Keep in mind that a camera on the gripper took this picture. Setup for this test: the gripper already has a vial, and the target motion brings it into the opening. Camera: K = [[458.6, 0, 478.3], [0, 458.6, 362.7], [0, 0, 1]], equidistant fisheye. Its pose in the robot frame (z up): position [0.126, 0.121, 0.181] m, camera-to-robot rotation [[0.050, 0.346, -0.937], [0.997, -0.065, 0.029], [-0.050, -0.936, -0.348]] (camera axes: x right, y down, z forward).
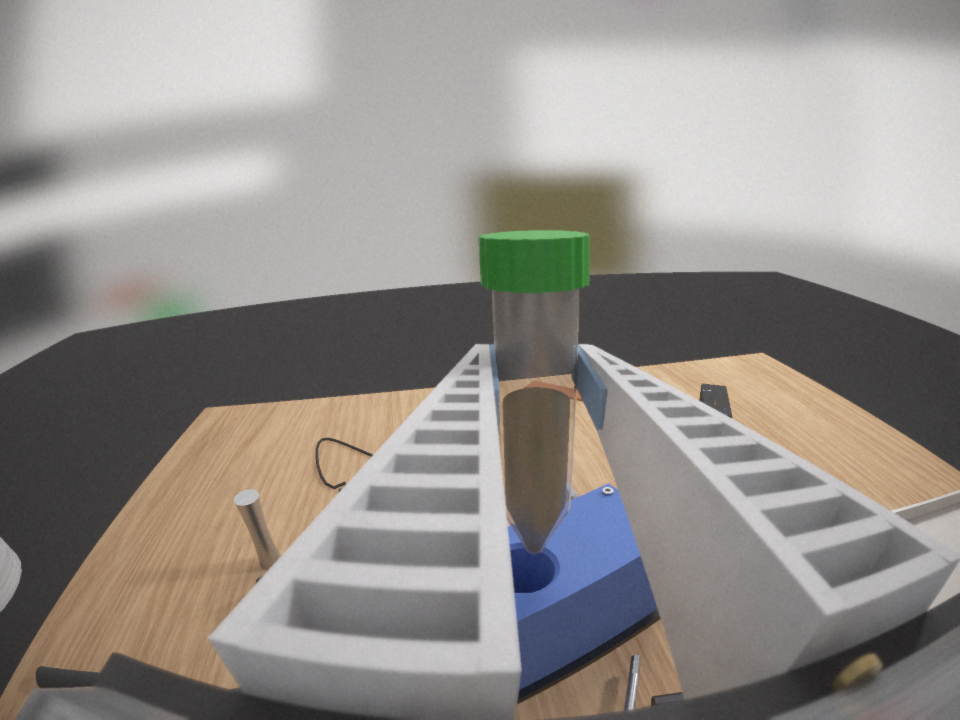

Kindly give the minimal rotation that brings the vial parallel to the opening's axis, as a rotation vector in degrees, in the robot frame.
[0, 0, 0]

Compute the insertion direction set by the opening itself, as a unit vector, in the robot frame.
[0.00, 0.00, -1.00]
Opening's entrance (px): (523, 566)
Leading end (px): (534, 548)
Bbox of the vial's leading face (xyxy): [526, 543, 542, 554]
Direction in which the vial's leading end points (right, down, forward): [0.05, 0.94, 0.35]
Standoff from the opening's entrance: 9.0 mm
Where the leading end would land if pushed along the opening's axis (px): (533, 565)
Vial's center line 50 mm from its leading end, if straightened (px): (536, 428)
